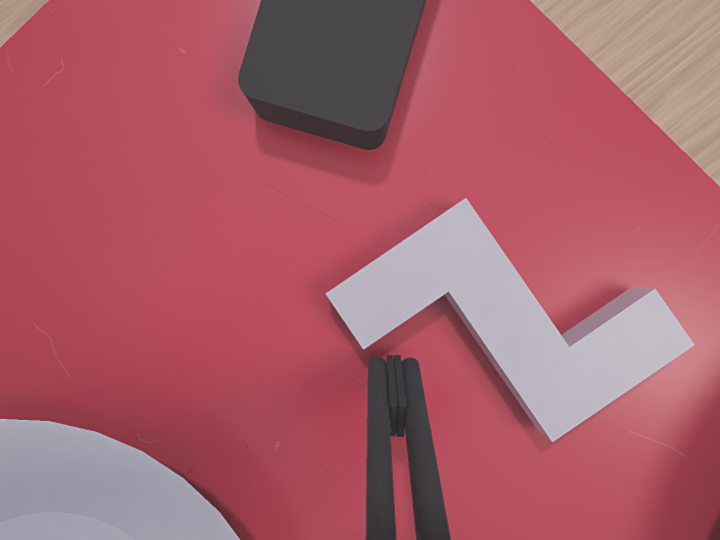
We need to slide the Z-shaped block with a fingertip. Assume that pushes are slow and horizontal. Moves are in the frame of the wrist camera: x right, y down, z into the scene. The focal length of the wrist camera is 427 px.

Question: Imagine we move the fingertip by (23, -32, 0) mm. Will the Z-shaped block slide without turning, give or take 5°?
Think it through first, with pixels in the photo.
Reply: The push goes from (392, 369) to (460, 272).
In the photo, it goes mostly up.
The center of mass is at (502, 317).
The push's line passes left of the center of mass.
Pushing up, left of the center of mass, turns it clockwise.
Answer: No
